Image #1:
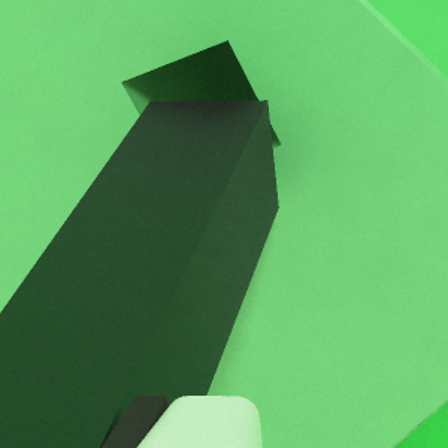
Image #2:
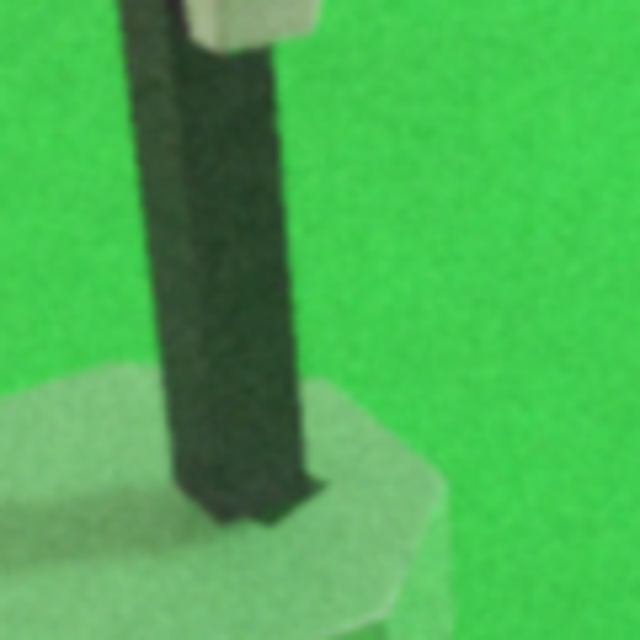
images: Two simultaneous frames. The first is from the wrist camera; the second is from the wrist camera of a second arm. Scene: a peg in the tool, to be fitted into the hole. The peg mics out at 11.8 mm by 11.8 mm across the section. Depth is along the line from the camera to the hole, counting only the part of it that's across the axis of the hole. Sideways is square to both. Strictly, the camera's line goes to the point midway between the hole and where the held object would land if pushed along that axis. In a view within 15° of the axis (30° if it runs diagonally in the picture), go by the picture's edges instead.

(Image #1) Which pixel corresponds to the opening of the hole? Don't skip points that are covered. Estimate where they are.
(202, 114)

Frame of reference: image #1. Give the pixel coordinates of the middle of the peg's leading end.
(215, 155)

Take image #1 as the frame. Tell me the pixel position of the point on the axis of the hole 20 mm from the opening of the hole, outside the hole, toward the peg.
(156, 190)

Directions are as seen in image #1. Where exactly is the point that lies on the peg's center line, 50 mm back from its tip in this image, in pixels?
(77, 418)

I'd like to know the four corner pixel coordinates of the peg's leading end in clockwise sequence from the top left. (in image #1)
(150, 101), (267, 100), (279, 207), (165, 208)

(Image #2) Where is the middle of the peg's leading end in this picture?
(240, 489)

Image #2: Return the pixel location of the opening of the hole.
(263, 491)

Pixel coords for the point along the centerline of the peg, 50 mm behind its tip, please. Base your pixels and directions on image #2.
(199, 74)

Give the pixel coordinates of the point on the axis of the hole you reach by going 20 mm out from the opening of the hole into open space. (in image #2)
(249, 339)

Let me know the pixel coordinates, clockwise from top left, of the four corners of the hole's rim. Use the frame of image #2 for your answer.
(192, 499), (256, 454), (334, 482), (271, 529)

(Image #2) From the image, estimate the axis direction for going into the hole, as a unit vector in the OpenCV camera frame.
[0.05, 0.74, 0.67]

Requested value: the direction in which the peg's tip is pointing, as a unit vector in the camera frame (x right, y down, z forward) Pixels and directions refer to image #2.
[0.05, 0.74, 0.67]

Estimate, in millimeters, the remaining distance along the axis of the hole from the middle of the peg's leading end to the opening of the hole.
2.3 mm

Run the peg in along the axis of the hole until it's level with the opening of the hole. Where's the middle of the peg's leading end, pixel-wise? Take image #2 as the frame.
(242, 506)

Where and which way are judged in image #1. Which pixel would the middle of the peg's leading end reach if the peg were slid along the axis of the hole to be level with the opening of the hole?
(220, 147)

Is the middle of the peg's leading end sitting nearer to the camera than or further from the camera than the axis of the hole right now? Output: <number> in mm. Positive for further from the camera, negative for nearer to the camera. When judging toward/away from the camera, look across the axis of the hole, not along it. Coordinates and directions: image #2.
-2.9

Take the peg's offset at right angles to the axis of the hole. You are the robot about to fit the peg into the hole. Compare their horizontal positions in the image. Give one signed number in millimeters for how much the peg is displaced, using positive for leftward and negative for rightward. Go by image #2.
+2.6 mm

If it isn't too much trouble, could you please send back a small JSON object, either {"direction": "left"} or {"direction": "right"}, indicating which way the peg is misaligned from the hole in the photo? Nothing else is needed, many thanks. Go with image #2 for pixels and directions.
{"direction": "left"}

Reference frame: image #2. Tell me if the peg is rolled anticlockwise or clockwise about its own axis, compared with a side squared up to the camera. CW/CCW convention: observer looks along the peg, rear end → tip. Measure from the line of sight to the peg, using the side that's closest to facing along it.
anticlockwise

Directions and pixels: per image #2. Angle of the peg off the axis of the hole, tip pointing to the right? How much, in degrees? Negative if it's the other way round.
0

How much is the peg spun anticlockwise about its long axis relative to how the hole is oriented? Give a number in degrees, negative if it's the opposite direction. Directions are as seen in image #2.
-21

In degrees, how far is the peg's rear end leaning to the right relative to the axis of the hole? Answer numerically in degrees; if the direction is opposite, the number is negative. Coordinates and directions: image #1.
0
